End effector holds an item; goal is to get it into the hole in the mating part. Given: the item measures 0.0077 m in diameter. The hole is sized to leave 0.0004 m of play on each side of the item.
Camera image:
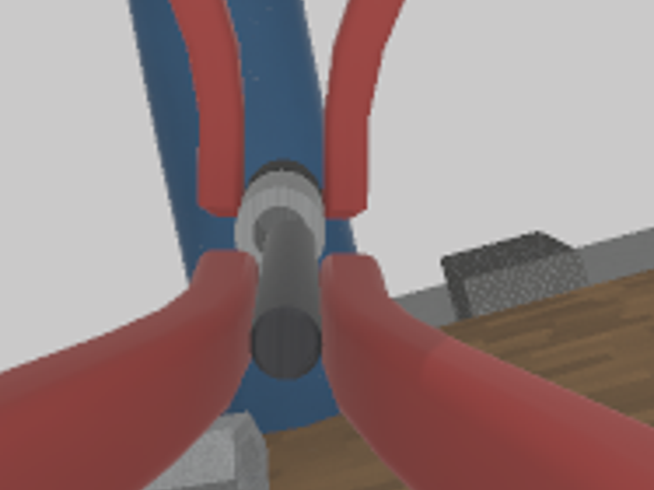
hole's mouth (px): (280, 233)
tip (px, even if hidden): (290, 245)
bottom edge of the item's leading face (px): (290, 267)
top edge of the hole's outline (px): (280, 206)
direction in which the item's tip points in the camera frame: [0.04, 0.04, 1.00]
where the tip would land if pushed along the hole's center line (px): (290, 237)
